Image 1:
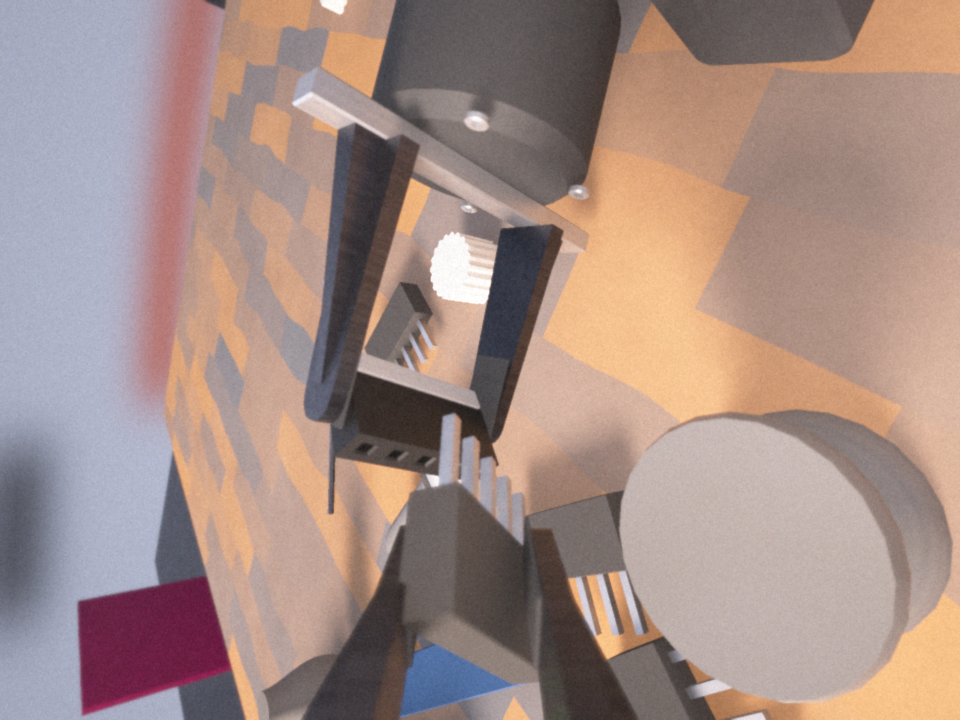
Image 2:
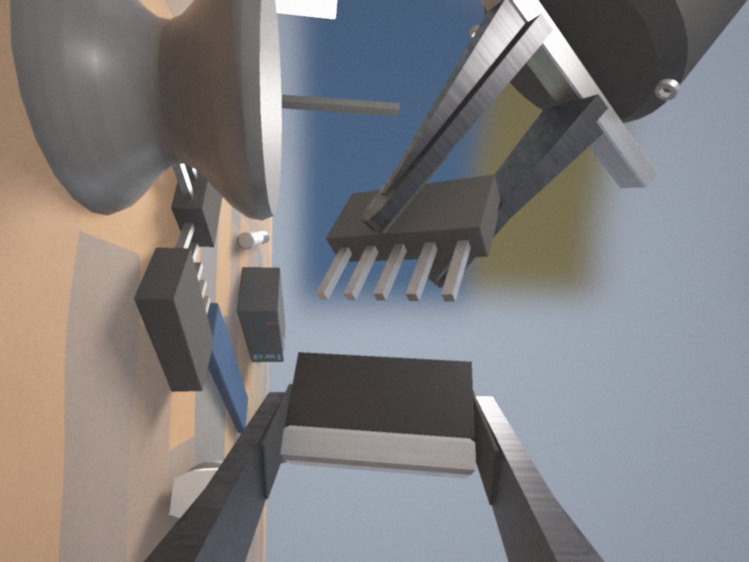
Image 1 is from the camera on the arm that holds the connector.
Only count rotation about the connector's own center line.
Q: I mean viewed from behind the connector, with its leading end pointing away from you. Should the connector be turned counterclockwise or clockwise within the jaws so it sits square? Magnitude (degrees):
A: clockwise, 26°

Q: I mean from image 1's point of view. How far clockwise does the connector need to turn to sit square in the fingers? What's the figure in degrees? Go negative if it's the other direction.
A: +26

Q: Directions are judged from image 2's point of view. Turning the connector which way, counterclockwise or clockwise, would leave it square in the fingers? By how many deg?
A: counterclockwise, 26°

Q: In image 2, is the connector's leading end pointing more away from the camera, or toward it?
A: toward

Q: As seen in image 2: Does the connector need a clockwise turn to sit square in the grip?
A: no
